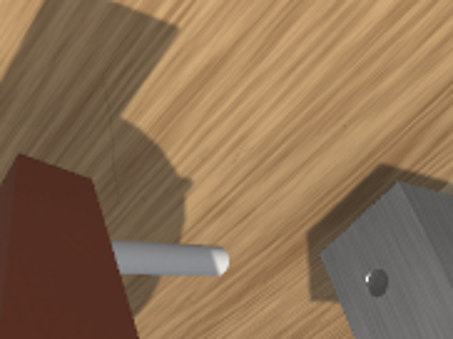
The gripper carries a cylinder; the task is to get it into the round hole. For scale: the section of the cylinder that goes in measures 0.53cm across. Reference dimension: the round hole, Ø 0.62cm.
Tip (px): [217, 260]
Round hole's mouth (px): [377, 282]
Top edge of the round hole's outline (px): [378, 268]
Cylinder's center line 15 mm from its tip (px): [158, 258]
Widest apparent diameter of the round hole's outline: 27 px
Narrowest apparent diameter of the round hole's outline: 21 px
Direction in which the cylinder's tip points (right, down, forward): [0.75, 0.06, 0.65]
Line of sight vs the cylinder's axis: 39°
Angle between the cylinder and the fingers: 66°
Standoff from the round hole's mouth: 51 mm
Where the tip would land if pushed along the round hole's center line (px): [390, 278]

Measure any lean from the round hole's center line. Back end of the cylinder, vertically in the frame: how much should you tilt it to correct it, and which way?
2°, up

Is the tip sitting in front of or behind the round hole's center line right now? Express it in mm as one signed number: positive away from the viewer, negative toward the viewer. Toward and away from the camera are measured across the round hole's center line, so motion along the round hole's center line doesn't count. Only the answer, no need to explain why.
-4

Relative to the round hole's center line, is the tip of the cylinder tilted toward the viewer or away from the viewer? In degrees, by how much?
12° away

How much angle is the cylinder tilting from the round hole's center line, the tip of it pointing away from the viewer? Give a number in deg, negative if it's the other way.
12
